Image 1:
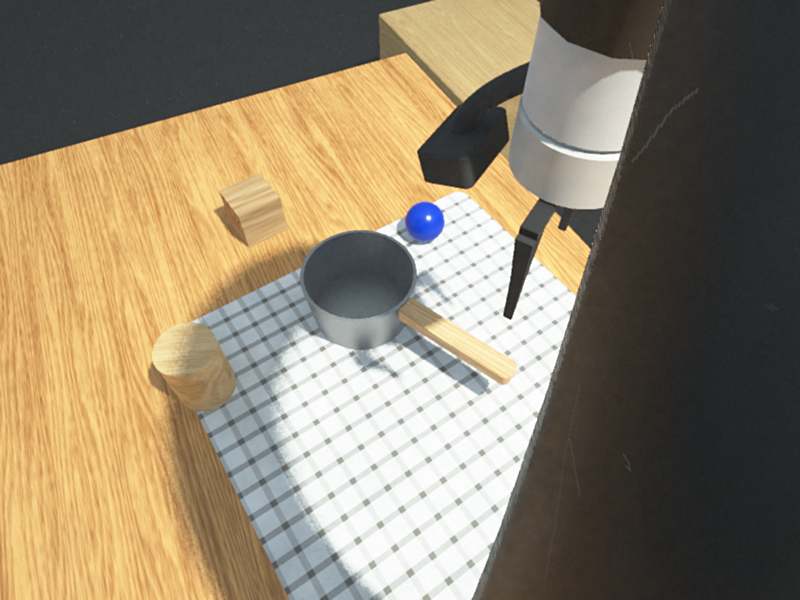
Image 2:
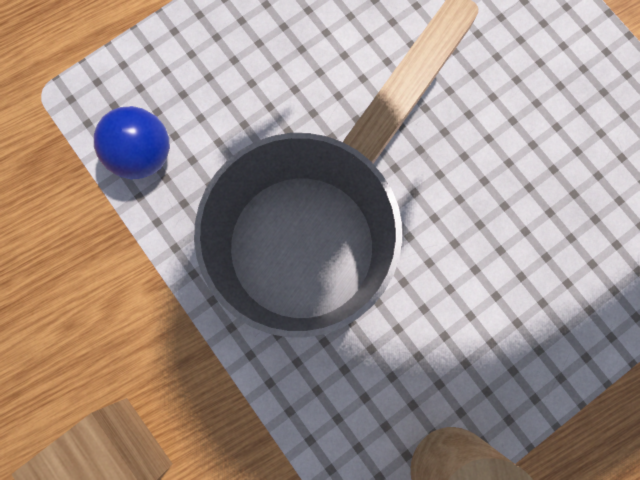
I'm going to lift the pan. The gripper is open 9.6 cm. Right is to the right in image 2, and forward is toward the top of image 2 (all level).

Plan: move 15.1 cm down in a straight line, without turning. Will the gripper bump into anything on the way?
No.
